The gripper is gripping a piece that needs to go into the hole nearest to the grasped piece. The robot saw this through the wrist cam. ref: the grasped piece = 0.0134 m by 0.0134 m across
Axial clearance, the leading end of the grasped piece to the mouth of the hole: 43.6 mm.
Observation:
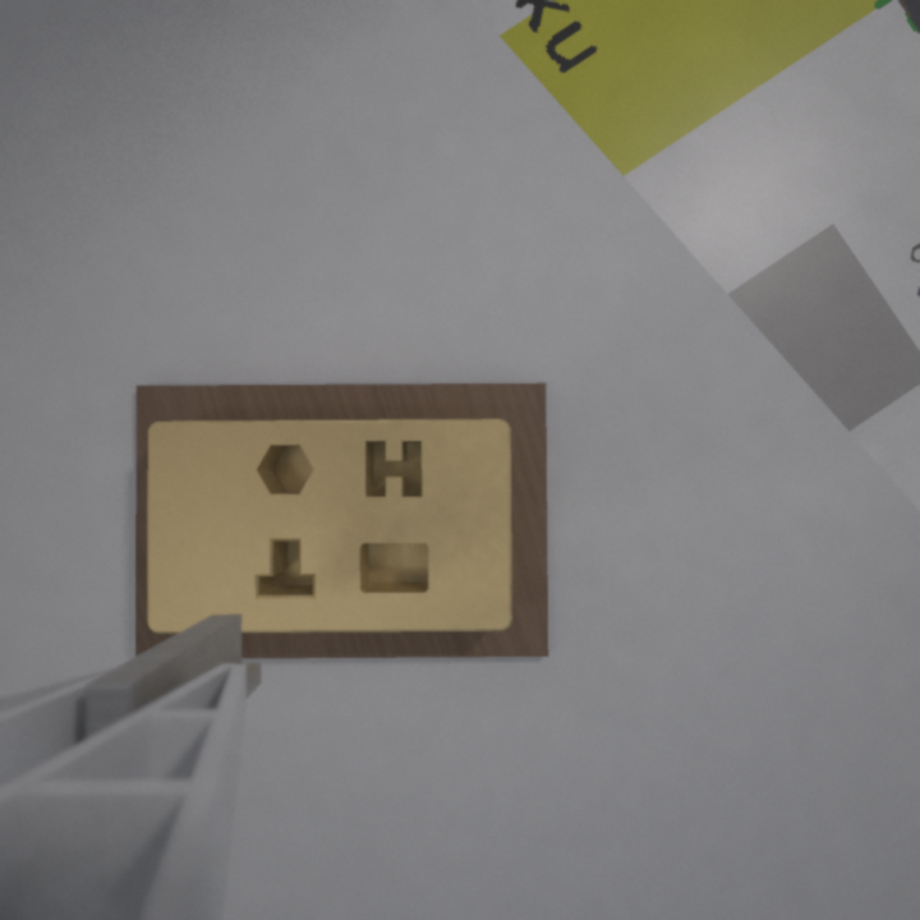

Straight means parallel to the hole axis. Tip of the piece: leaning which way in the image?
Left
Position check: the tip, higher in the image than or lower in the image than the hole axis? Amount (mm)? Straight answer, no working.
8.4 mm lower
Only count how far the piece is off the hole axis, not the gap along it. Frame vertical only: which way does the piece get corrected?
Toward the top
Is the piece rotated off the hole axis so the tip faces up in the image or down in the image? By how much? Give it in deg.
2° down
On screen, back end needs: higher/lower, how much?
Lower, 2°
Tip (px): [227, 648]
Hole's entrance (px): [285, 568]
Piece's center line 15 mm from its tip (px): [197, 671]
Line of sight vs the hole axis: 18°
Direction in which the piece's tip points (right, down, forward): [-0.04, 0.05, 1.00]
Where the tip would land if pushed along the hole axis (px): [290, 599]
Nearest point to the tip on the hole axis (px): [220, 605]
